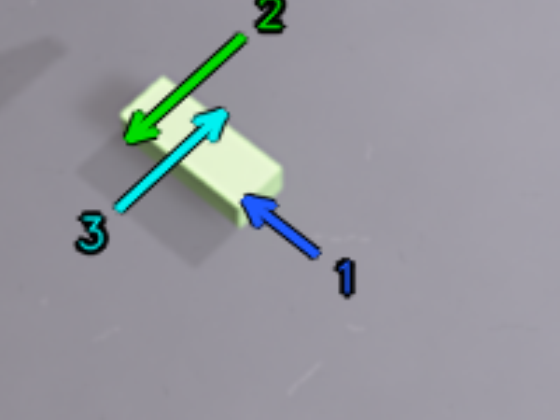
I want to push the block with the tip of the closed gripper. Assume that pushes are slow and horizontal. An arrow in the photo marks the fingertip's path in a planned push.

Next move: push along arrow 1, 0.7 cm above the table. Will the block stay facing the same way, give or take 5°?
Yes
